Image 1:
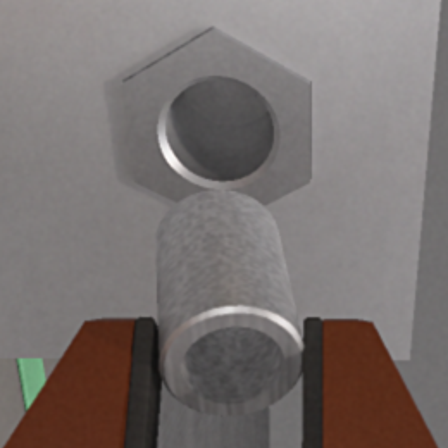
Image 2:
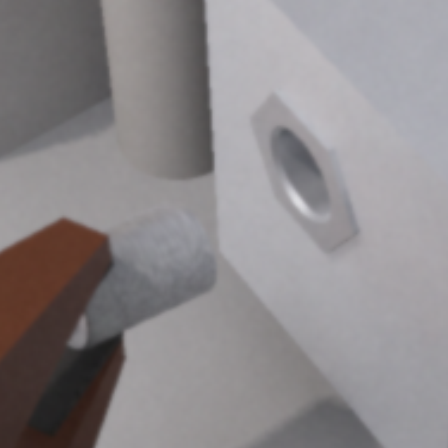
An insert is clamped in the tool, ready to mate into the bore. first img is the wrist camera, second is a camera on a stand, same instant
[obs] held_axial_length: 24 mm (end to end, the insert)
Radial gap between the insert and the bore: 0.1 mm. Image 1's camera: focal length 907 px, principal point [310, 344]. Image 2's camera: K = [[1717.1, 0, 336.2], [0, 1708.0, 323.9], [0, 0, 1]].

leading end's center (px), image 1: [217, 243]
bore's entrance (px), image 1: [219, 135]
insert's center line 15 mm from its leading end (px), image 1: [227, 316]
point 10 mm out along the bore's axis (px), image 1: [213, 166]
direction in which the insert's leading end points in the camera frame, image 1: [-0.15, -0.64, 0.75]
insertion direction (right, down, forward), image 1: [0.00, -0.61, 0.79]
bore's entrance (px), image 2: [299, 174]
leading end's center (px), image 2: [187, 246]
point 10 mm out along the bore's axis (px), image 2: [249, 200]
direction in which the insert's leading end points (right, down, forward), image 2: [0.78, -0.39, 0.49]
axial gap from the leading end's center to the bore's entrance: 24.2 mm
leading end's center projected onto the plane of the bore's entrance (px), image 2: [312, 182]
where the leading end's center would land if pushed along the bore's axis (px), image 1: [231, 158]

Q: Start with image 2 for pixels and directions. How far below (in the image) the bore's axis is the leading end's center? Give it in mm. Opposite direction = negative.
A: +2.1

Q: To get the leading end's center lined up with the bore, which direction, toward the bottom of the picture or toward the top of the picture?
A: up

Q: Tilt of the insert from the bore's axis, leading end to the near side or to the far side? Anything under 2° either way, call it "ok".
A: far side

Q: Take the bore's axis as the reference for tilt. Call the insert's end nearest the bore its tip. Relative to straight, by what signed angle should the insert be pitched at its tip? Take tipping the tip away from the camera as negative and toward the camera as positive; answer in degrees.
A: +8.8°

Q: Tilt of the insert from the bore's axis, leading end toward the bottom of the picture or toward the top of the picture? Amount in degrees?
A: 2.8° down

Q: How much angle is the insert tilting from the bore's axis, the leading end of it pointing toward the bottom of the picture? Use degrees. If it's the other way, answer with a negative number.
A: +2.8

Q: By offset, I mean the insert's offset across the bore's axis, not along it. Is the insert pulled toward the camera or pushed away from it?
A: pulled

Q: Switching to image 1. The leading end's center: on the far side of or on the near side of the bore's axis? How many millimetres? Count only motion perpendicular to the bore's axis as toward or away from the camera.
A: 3.3 mm to the far side

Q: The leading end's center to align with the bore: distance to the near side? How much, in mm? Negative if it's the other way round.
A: +3.3
